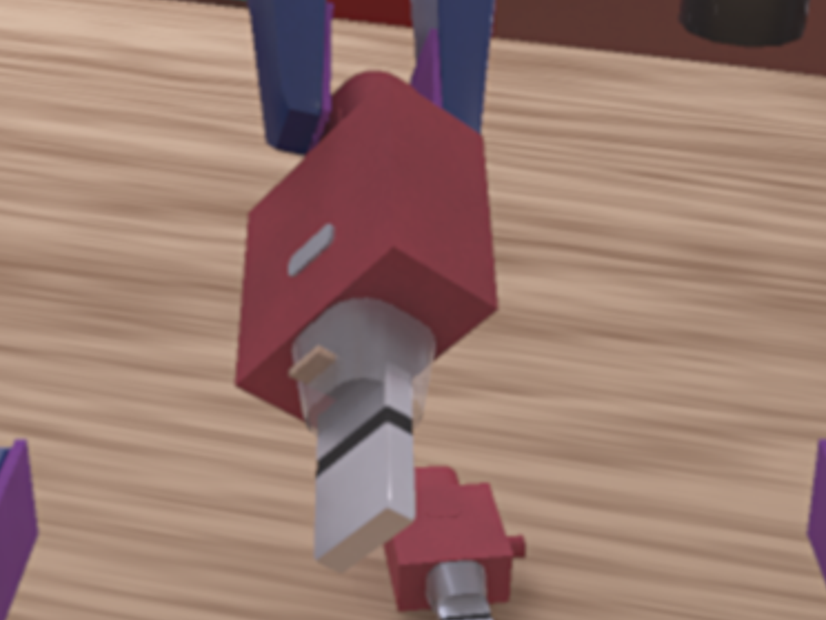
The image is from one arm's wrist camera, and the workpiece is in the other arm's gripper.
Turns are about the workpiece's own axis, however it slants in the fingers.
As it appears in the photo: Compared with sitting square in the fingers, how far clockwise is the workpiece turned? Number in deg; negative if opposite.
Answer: 23

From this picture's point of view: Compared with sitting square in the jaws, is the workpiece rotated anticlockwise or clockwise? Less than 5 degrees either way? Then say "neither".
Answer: clockwise
